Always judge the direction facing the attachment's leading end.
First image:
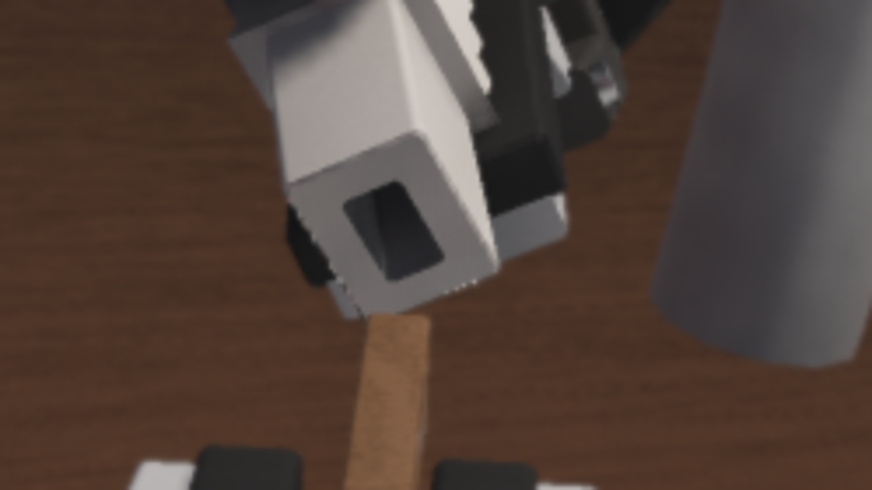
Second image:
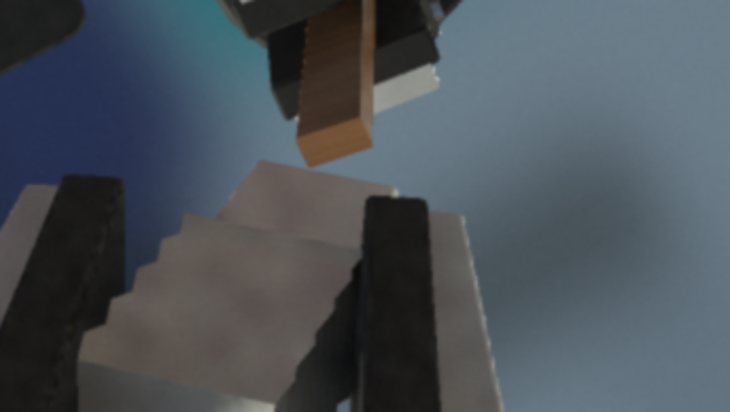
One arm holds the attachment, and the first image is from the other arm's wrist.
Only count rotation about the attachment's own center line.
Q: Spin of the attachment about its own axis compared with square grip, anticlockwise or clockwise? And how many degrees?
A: anticlockwise, 1°
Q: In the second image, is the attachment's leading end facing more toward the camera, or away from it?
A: away
